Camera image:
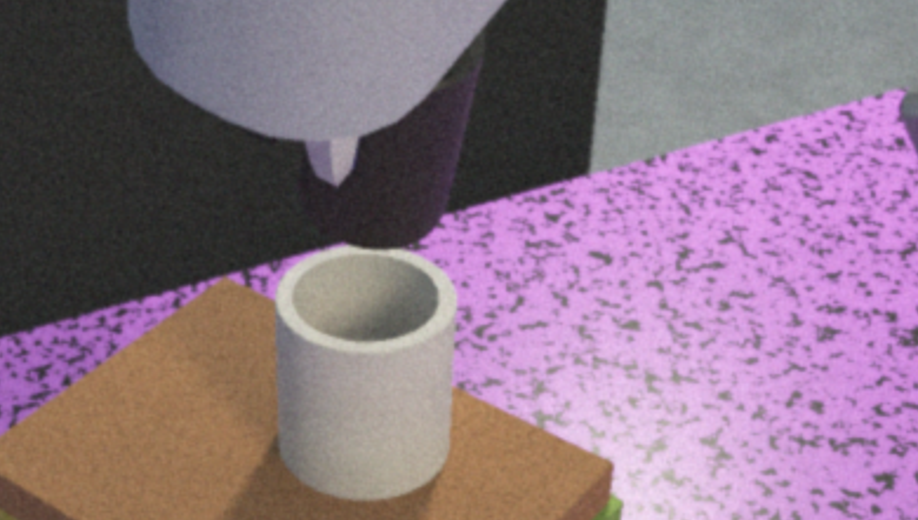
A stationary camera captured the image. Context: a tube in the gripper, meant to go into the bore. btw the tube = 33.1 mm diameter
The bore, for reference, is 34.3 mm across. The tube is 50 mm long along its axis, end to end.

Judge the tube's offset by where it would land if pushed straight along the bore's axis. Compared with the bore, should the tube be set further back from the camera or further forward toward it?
Further back
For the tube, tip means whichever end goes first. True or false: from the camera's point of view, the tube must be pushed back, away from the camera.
True
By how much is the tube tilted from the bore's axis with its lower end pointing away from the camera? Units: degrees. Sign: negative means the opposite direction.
16
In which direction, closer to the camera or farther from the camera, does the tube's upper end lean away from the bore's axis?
closer
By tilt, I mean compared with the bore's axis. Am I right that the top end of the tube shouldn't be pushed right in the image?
Yes
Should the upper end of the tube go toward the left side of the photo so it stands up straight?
Yes
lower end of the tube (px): (372, 191)
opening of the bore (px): (365, 296)
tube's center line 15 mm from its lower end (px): (380, 146)
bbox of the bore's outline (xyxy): [291, 253, 439, 342]
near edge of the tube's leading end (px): (369, 249)
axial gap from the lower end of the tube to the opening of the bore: 30.1 mm
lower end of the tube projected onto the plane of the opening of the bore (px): (370, 300)
